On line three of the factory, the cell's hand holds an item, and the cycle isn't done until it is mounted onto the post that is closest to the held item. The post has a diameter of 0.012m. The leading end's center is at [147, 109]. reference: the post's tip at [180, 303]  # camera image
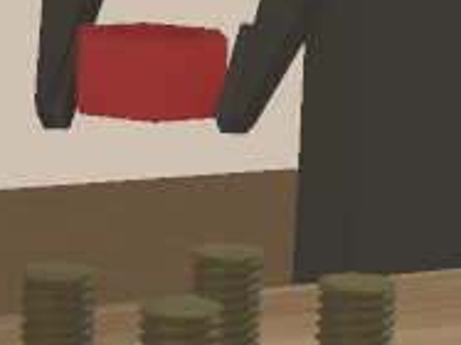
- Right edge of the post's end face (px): [222, 304]
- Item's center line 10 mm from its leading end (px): [151, 33]
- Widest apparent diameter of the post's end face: 83 px
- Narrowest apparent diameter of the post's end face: 17 px
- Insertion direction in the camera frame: [0.00, 0.96, 0.29]
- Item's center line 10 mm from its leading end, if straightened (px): [149, 33]
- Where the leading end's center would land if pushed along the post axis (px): [142, 302]
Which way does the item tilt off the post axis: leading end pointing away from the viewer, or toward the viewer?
Away
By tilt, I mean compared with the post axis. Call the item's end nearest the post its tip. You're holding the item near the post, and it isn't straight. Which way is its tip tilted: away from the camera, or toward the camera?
away
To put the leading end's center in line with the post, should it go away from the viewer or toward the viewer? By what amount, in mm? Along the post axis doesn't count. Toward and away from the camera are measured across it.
Toward, 0.3 mm
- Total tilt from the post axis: 4 deg
